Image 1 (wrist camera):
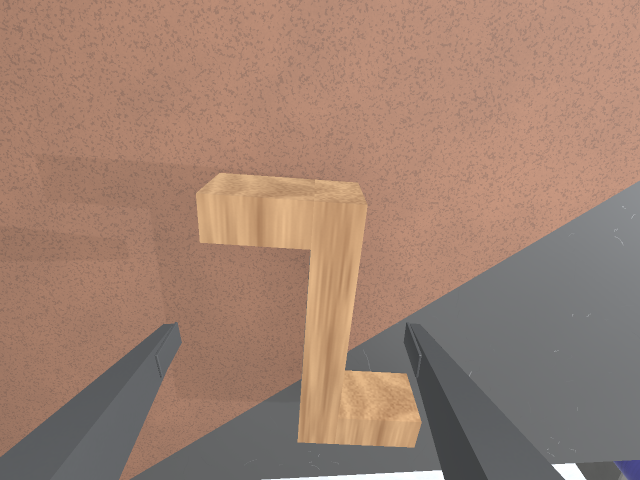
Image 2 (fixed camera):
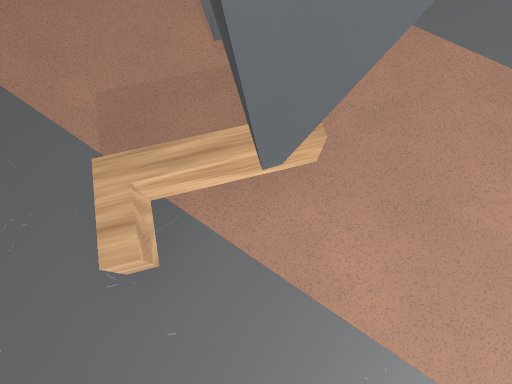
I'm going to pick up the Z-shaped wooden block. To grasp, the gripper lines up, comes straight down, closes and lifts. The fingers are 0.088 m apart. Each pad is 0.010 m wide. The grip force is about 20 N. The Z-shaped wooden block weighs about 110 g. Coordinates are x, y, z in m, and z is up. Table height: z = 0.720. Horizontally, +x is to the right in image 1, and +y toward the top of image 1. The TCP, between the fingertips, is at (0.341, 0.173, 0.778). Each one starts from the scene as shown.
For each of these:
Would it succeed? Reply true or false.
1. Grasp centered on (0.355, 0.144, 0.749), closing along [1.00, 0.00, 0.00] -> true
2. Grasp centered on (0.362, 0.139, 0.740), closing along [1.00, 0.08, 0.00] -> true
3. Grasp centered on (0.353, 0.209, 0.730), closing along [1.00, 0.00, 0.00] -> false
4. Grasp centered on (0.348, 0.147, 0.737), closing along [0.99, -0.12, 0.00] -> true
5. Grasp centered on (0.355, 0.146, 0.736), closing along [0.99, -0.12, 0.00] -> true
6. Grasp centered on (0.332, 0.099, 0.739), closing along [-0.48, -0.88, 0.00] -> false
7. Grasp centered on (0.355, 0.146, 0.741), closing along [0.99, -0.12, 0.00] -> true
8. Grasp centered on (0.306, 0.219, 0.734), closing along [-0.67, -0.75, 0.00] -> false
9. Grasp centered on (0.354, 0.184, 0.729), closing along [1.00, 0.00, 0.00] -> true
